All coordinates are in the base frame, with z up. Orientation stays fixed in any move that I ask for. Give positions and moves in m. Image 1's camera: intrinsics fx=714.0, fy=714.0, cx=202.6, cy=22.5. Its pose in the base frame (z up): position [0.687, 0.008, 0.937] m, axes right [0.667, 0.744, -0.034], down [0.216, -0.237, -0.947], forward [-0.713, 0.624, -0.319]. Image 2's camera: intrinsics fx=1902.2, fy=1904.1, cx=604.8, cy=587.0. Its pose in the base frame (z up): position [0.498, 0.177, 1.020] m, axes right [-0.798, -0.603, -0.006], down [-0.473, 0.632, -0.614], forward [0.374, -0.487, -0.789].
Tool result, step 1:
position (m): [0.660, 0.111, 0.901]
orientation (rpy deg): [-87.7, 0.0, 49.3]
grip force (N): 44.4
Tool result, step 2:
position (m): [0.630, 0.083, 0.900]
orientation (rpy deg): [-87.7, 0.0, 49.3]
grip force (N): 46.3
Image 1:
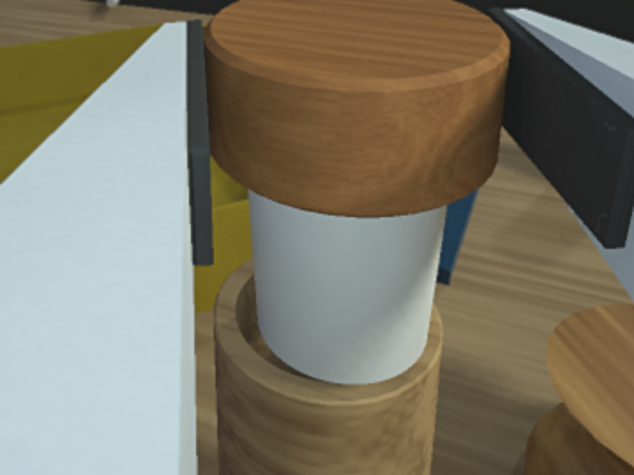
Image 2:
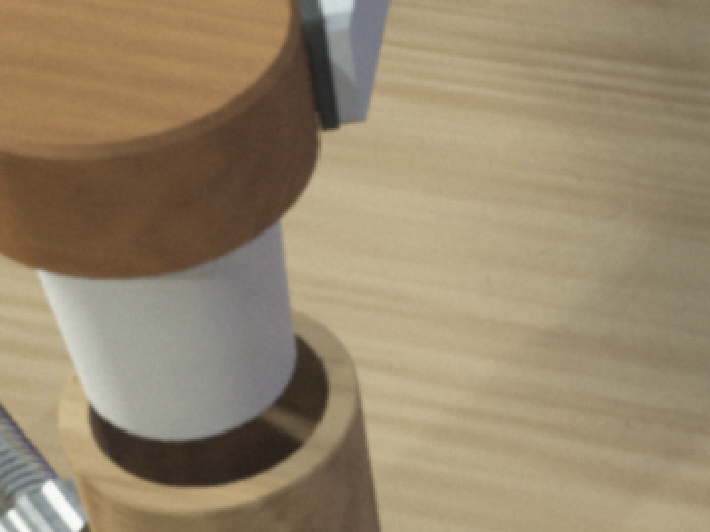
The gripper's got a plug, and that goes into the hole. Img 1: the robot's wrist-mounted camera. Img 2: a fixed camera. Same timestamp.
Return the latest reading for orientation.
[-87.7, 0.0, 49.3]
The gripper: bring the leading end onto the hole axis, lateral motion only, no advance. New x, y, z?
[0.626, 0.085, 0.900]
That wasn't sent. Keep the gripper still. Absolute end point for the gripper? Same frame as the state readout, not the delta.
[0.630, 0.083, 0.900]
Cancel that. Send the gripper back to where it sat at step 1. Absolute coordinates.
[0.660, 0.111, 0.901]
